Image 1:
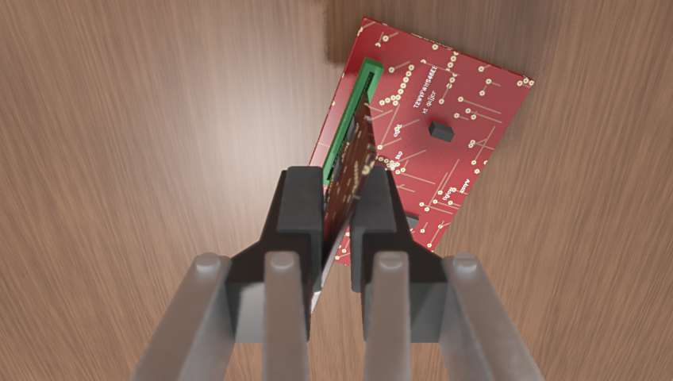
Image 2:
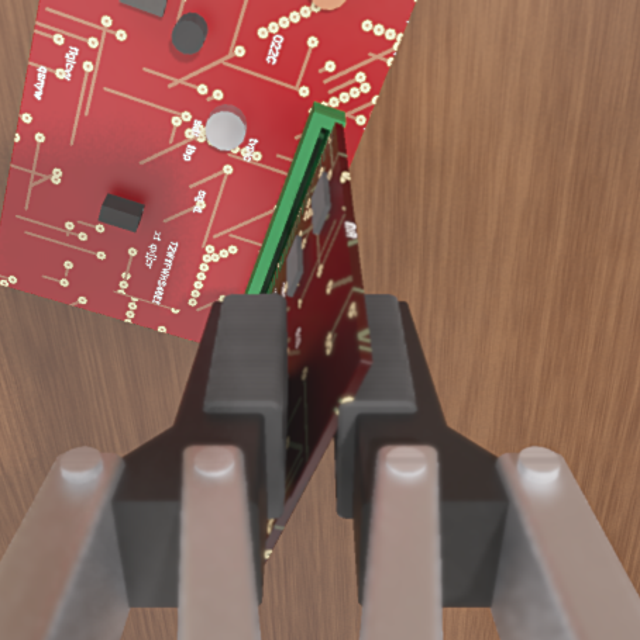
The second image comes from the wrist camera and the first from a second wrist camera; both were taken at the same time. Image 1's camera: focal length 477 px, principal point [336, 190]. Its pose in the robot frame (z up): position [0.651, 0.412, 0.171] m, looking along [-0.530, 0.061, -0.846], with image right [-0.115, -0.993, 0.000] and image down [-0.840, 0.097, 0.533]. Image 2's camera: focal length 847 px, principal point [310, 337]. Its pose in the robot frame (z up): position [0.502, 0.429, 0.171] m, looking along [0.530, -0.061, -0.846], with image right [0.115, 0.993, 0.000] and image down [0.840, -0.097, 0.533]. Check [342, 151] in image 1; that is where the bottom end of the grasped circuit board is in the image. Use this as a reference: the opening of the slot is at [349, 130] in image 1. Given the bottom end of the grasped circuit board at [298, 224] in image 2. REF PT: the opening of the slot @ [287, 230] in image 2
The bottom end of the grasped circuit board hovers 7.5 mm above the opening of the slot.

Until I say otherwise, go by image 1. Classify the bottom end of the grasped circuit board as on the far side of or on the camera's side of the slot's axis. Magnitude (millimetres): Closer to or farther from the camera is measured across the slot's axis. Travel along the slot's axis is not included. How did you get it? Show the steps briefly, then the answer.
Image 1: leading end at [342, 151], slot at [349, 130]
Image 2: leading end at [298, 224], slot at [287, 230]
Let g be the gap along the axis, d the offset away from image 1's camera, and s the offset to the right in image 1
s ≈ -2.5 mm
In image 1 it looks 7.4 mm out along the axis: 0.42 g + 0.91 d + 0.02 s = 7.4
In image 2 it looks -1.4 mm out along the axis: 0.42 g - 0.9 d + 0.1 s = -1.4
Solving: g = 7.4 mm, d = 4.8 mm
Answer: far side, 4.8 mm
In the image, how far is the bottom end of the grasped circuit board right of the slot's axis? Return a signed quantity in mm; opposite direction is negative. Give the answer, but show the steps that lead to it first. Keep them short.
Leading end at [342, 151], slot at [349, 130]
Gap along the axis ≈ 7.5 mm
Pushed straight in, it lands at [342, 141]
Its miss has a component of 6.9 px left
Scale that way ≈ 2.7 px/mm
Offset = 6.9 / 2.7 = 2.6 mm
Answer: -2.6
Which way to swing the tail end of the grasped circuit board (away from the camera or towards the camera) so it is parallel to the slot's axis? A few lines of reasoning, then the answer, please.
Leading end at [342, 151]
50 mm back along its center line: [340, 213]
If it were straight, that would be at [345, 236]
The difference has a component of 22.3 px towards the camera
At about 3.02 px/mm, that's 22.3 / 3.02 = 7.4 mm
Its tail end leans asin(7.4 / 50) = 9° that way, so its leading end points away from the camera
Answer: away
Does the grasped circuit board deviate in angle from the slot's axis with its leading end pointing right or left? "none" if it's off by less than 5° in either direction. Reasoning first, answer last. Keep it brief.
Leading end at [342, 151]
50 mm back along its center line: [340, 213]
If it were straight, that would be at [345, 236]
The difference has a component of 3.8 px left
At about 3.73 px/mm, that's 3.8 / 3.73 = 1.0 mm
Its tail end leans asin(1.0 / 50) = 1° that way, so its leading end points right
Answer: none
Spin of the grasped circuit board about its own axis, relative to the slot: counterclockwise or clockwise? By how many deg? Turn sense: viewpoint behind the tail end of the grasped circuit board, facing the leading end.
0°
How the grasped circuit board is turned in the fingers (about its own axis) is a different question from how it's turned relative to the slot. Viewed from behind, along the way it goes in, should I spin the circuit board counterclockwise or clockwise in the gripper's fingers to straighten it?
counterclockwise
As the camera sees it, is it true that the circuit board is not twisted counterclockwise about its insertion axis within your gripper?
Yes
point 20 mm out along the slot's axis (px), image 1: [350, 155]
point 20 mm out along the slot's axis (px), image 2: [285, 276]
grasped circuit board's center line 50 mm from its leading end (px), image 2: [303, 404]
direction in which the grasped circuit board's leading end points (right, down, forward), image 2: [-0.03, -0.65, 0.76]
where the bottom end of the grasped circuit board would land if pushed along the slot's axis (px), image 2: [298, 209]
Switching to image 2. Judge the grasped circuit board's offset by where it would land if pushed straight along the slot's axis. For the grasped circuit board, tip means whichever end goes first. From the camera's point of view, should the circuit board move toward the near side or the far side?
Toward the far side.
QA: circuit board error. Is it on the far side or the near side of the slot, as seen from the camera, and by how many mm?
Near side, 5.0 mm
